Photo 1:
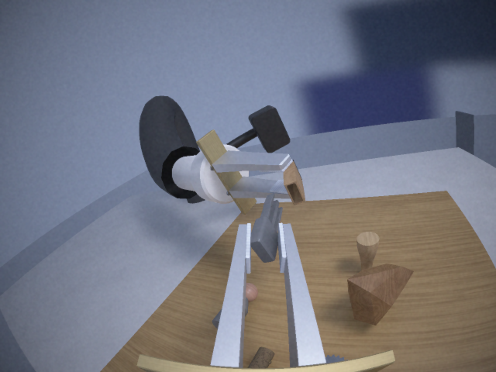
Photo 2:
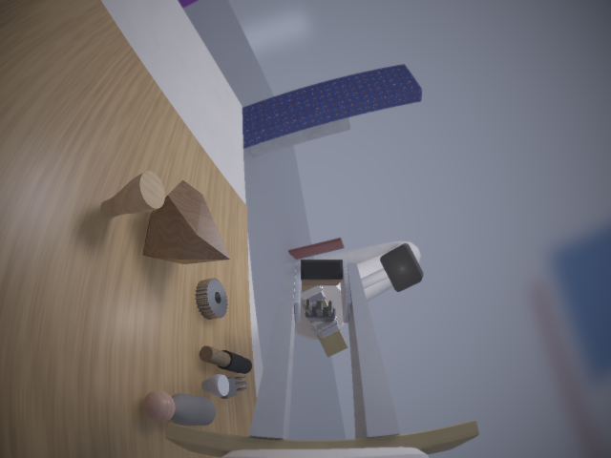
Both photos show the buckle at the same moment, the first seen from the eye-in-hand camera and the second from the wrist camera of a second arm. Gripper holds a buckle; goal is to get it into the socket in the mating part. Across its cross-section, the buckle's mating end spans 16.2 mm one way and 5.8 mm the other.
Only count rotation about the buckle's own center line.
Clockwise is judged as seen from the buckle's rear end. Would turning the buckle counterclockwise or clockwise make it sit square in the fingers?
clockwise

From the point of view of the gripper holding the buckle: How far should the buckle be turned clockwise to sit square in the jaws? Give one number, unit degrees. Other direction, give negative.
29

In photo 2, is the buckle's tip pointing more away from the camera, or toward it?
toward
